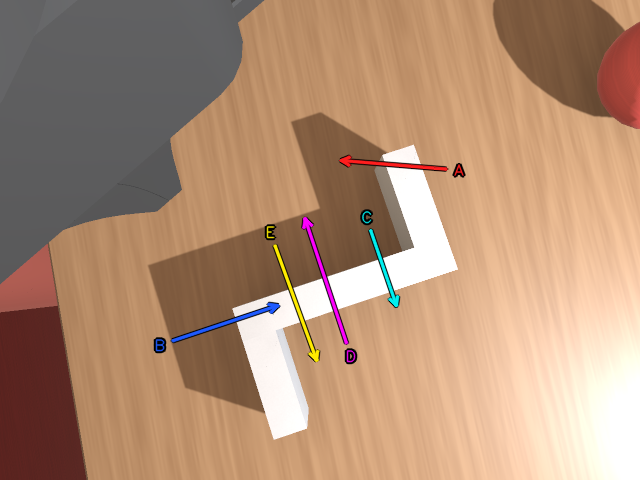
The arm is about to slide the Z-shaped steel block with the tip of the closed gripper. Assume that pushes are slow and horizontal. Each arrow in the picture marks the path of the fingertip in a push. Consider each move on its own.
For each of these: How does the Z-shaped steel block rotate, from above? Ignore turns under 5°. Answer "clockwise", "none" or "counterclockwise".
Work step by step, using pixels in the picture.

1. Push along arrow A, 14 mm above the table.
Center of mass: (343, 287)
Path: (445, 169) to (341, 160)
Looking along the push, its line passes 70 mm right of the center of mass.
Pushing on the right turns it counterclockwise.
Answer: counterclockwise

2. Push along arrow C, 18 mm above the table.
Center of mass: (343, 287)
Path: (370, 230) to (396, 305)
Looking along the push, its line passes 24 mm left of the center of mass.
Pushing on the left turns it clockwise.
Answer: clockwise
